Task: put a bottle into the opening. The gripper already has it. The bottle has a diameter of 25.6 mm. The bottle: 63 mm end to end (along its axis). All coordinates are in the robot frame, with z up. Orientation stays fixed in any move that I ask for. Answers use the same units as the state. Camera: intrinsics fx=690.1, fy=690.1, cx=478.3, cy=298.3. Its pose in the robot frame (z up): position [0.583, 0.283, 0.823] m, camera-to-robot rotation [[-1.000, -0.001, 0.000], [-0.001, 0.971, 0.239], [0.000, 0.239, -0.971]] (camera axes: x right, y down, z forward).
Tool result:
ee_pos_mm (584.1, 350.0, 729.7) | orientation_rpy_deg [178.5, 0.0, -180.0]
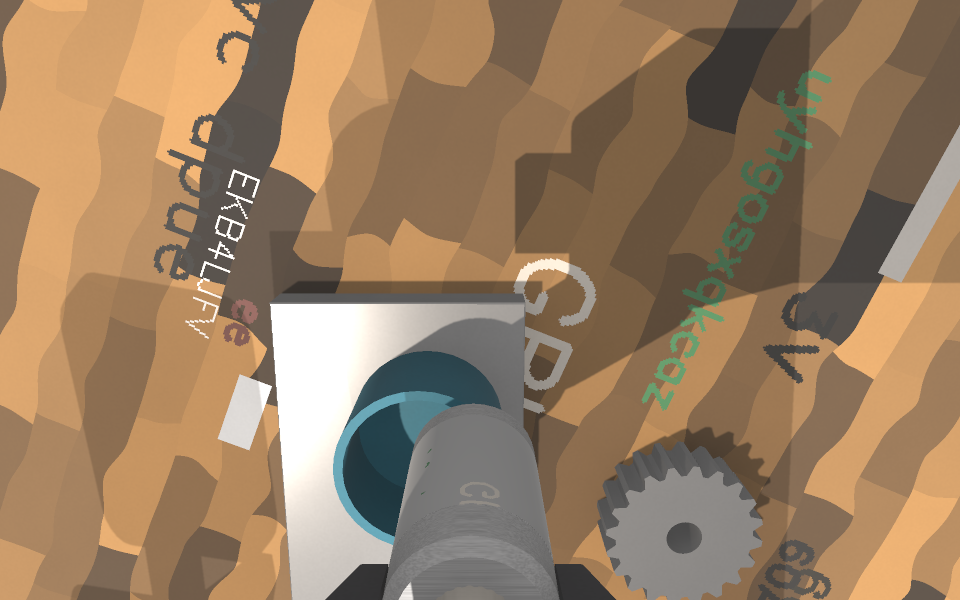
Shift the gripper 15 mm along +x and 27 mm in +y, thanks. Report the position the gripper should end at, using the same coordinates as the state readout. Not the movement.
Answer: (599.1, 377.0, 729.7)

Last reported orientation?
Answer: [178.5, 0.0, -180.0]

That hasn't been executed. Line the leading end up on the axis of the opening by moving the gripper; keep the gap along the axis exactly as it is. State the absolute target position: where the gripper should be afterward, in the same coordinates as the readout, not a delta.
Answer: (595.6, 354.3, 729.7)
